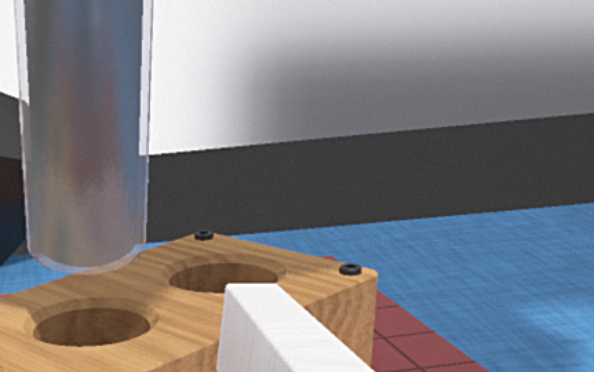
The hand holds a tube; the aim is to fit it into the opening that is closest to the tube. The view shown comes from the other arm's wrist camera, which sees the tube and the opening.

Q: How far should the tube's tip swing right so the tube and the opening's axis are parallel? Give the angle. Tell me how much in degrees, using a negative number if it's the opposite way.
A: 2.3

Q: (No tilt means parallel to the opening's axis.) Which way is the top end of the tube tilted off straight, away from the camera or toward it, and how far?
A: Toward the camera, 15.1 degrees

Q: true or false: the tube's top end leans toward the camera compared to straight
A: true
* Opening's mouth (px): (90,320)
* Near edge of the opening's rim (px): (92,342)
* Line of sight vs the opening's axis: 68.9°
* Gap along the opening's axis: 17.8 mm
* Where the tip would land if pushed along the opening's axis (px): (90,320)
